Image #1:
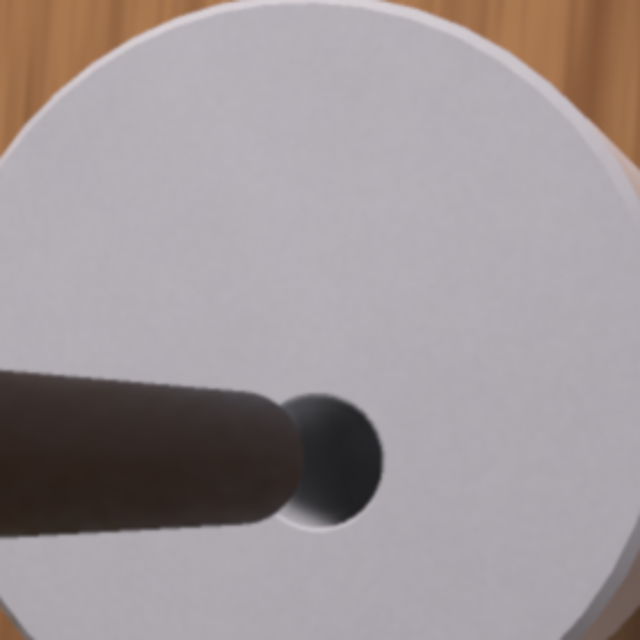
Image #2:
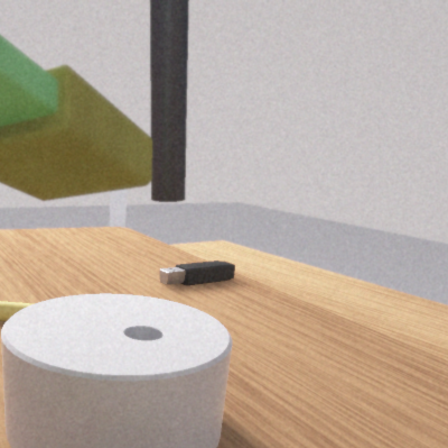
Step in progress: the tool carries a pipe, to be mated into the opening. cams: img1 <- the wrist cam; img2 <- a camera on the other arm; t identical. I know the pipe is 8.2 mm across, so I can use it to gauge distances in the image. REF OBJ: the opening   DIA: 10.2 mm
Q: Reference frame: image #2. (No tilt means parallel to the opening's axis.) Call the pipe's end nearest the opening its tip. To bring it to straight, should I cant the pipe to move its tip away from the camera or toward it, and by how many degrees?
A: Tip toward the camera, 2°

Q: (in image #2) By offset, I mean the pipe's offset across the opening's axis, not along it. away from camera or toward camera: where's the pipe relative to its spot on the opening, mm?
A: away from camera, 2.9 mm

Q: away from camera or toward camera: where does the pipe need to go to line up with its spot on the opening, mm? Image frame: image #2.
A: toward camera, 2.9 mm

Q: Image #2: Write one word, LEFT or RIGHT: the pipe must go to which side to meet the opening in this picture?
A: LEFT

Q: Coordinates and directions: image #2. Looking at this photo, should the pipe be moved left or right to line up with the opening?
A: It should be moved left.

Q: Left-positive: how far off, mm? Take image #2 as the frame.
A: -3.8 mm

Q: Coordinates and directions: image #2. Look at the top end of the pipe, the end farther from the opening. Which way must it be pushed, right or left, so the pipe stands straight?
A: Right
